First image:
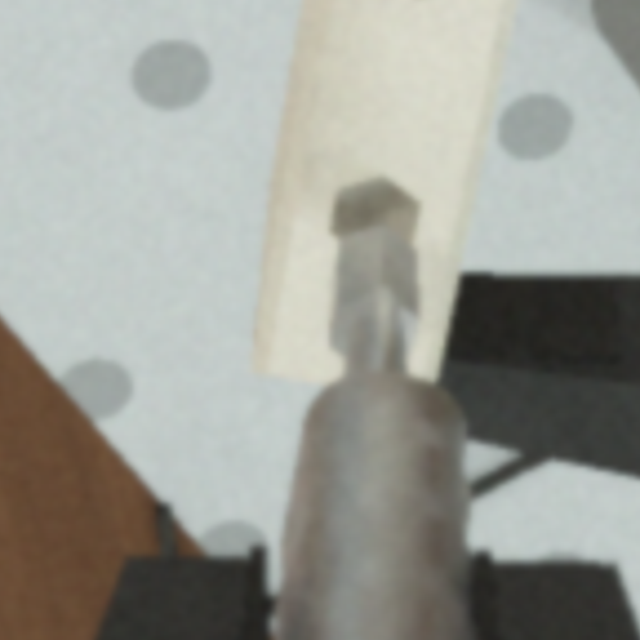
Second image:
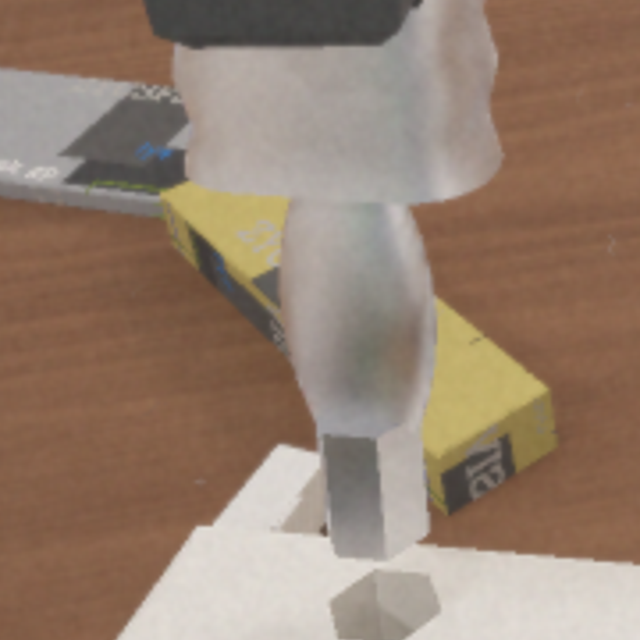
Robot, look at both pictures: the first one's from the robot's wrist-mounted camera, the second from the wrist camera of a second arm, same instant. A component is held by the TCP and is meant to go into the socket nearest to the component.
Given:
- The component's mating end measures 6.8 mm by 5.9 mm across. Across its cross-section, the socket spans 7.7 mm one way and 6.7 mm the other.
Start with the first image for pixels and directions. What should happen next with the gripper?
It's lined up and straight, so slide it straight in.
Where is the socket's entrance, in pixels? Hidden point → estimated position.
[375, 217]
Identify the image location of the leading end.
[374, 261]
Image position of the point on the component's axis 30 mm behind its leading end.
[371, 544]
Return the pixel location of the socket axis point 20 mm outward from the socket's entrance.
[374, 379]
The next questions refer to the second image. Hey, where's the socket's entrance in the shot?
[385, 606]
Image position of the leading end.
[377, 530]
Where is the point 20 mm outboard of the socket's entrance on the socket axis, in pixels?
[358, 337]
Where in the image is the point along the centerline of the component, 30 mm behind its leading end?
[339, 92]
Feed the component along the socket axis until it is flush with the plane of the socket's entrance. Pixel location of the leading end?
[385, 606]
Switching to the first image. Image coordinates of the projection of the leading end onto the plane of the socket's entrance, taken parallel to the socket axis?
[375, 217]
